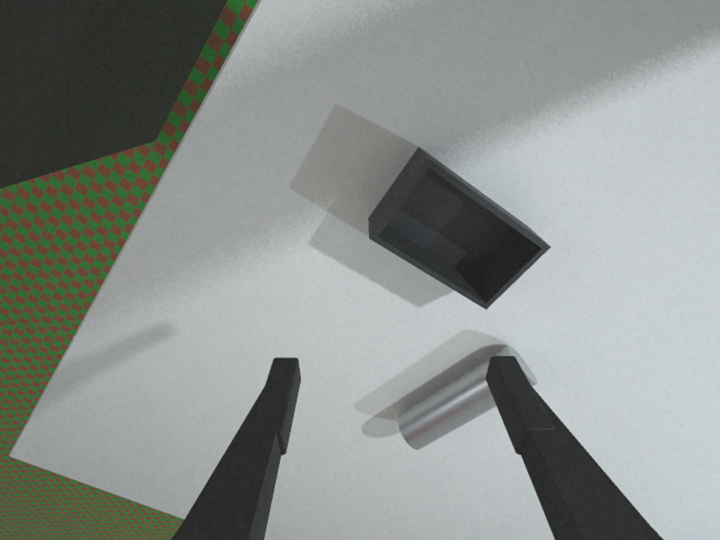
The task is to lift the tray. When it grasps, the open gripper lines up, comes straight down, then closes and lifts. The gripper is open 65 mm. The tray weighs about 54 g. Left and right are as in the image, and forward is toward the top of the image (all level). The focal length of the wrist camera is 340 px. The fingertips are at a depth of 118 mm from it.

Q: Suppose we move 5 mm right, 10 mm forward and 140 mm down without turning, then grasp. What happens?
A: It's held firmly, and lifts cleanly.

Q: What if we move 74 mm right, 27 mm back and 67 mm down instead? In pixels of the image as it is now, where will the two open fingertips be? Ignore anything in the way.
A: (456, 315) and (573, 314)

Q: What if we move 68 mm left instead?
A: (106, 368) and (291, 367)

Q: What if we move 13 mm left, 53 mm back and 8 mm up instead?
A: (275, 479) and (436, 479)

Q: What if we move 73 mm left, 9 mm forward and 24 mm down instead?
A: (124, 306) and (287, 305)
